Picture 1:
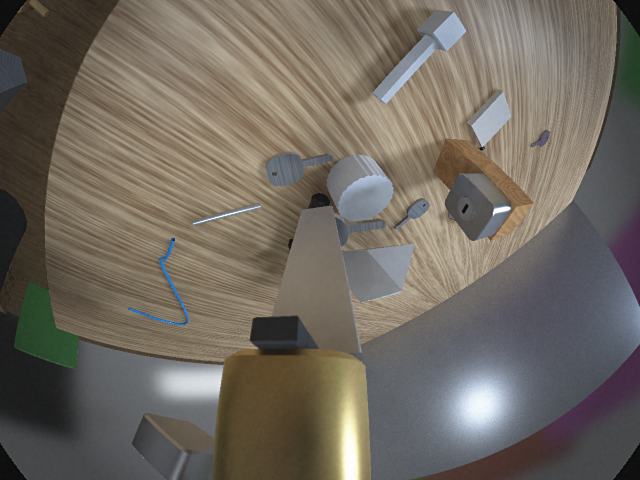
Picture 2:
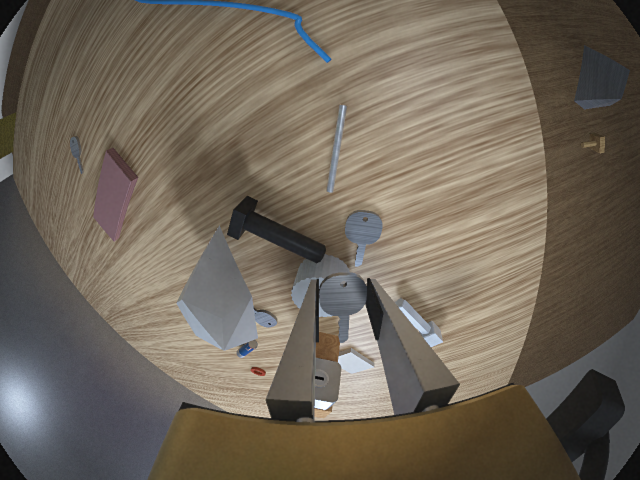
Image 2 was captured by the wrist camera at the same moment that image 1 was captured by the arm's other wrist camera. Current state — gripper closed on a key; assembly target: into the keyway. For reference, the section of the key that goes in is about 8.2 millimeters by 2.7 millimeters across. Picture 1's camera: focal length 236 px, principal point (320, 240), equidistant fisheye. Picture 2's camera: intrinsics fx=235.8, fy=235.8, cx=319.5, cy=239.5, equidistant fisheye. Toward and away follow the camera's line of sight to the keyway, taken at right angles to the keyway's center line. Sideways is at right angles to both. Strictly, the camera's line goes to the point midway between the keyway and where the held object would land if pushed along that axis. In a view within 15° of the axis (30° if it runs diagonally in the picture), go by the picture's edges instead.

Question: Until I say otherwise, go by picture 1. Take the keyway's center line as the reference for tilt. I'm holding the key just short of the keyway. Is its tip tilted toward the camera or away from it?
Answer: Toward the camera.
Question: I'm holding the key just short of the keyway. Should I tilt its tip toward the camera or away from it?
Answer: Away from the camera.
